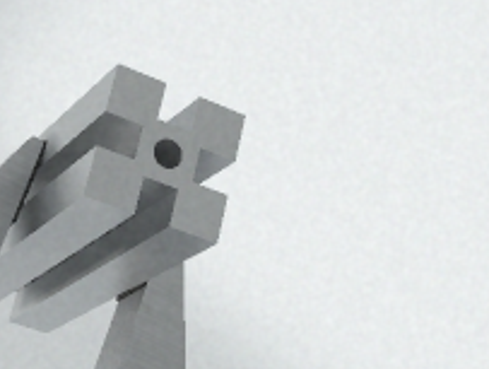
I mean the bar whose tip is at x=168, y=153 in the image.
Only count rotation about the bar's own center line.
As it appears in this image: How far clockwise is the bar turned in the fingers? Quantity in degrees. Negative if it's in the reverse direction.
-7
